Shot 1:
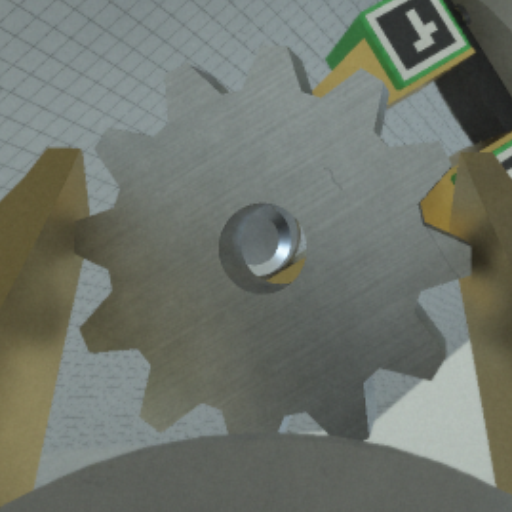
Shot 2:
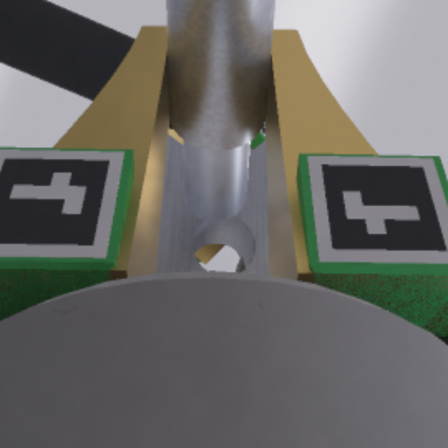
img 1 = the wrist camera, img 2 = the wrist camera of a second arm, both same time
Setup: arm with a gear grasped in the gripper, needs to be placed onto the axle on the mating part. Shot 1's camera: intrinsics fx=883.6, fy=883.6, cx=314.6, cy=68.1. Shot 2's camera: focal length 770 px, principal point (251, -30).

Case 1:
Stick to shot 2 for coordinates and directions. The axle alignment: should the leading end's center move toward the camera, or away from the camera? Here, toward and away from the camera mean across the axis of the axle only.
Away
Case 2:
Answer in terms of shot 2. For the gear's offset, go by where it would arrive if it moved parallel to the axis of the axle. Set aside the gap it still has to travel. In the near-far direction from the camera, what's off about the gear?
It's too near the camera.
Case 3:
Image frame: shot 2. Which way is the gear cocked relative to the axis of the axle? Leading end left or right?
Right
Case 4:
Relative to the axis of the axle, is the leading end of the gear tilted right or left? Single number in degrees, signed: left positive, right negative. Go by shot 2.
-5
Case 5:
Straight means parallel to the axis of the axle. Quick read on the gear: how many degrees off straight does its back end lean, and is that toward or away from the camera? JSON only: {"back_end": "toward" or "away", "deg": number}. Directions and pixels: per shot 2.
{"back_end": "away", "deg": 10}
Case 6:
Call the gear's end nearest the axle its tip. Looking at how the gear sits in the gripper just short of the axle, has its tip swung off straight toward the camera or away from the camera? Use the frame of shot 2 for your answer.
Its tip has swung 10° toward the camera.
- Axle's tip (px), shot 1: (254, 239)
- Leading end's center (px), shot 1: (280, 242)
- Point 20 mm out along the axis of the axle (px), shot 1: (251, 245)
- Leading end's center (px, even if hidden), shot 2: (224, 244)
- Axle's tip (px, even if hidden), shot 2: (215, 200)
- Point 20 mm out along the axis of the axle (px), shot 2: (213, 256)
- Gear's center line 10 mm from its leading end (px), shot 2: (219, 264)
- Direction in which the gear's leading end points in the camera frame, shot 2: [0.14, -0.67, -0.73]
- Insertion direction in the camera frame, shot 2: [0.05, -0.79, -0.61]
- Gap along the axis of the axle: 9.7 mm
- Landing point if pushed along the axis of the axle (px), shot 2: (225, 216)
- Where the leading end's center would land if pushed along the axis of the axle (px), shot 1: (280, 240)
